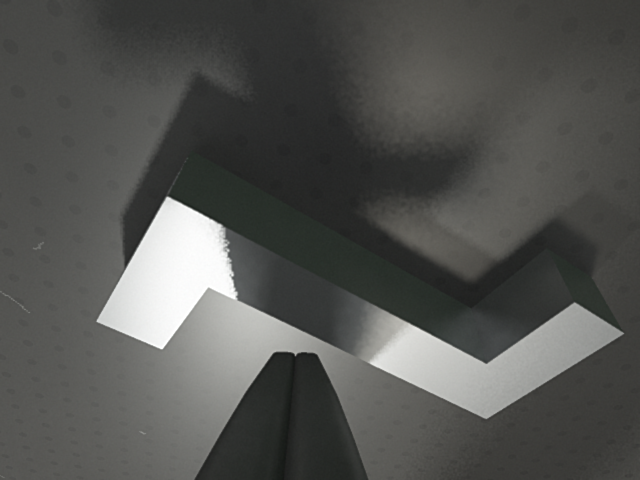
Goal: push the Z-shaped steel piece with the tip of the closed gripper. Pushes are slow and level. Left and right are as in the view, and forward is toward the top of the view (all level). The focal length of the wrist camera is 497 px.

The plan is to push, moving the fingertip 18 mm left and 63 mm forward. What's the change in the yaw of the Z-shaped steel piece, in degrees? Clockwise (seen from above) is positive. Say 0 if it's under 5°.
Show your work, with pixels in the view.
The push goes from (296, 366) to (187, 147).
In the view, it goes mostly up.
The center of mass is at (354, 298). Projected to the push's height, it's at (354, 308).
The push's line passes left of the center of mass.
Pushing up, left of the center of mass, turns it clockwise.
Answer: 32
